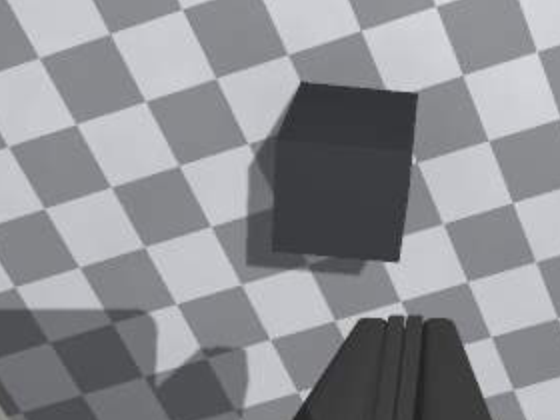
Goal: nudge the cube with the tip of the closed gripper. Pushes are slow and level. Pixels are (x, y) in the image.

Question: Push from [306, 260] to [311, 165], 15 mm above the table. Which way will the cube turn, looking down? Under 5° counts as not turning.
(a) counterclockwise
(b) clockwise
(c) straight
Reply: b
